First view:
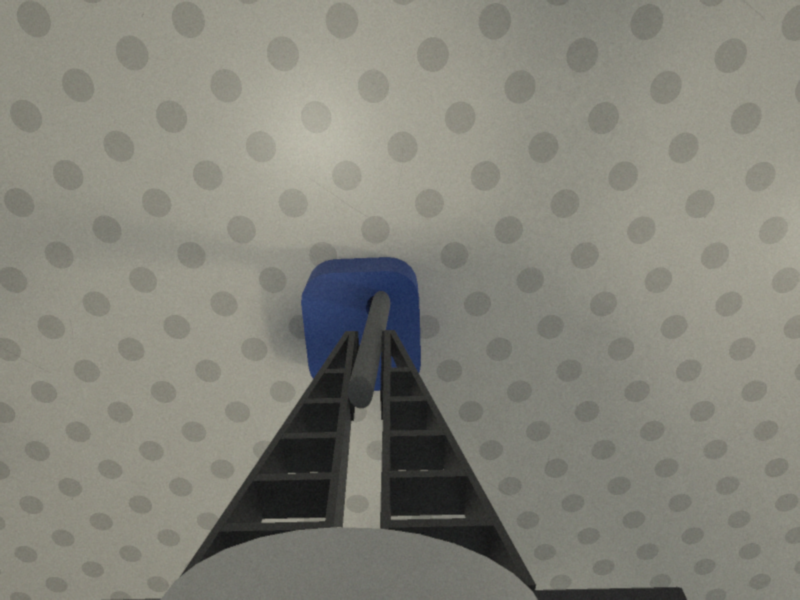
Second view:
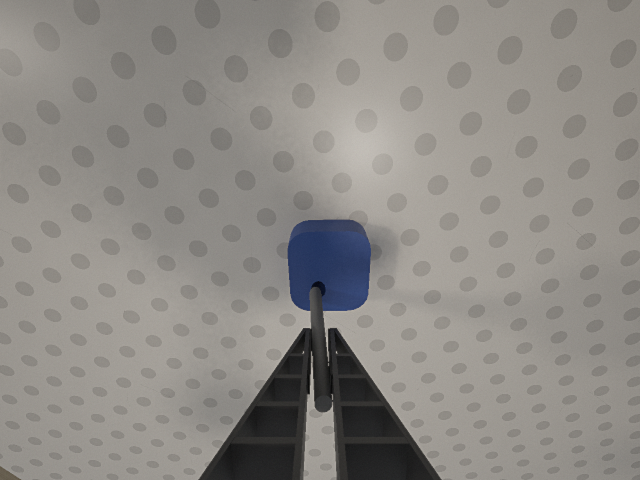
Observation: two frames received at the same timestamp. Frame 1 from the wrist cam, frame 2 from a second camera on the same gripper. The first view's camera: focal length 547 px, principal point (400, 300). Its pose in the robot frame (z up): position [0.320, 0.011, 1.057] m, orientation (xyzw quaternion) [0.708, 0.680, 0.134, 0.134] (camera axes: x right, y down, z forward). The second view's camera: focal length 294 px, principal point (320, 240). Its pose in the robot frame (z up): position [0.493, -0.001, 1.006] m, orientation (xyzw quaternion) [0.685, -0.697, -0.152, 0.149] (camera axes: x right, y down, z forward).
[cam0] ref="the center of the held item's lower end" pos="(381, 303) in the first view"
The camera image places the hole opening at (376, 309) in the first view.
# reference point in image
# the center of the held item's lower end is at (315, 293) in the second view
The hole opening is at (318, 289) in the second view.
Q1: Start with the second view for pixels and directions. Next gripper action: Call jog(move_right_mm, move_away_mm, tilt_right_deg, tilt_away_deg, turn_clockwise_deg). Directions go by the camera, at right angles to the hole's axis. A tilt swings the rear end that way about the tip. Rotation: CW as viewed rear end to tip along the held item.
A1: jog(1.8, -2.6, -3, -2, -1)
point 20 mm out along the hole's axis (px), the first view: (375, 331)
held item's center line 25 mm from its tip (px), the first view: (375, 329)
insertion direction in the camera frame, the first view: [-0.01, -0.37, 0.93]
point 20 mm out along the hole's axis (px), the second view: (318, 312)
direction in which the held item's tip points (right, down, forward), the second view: [-0.06, -0.44, 0.90]
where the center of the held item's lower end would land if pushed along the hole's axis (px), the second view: (315, 293)
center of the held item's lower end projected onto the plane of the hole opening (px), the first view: (381, 302)
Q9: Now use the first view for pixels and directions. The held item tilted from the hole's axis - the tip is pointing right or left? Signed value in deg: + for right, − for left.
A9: 4
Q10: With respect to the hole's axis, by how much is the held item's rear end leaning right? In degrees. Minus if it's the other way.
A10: -4
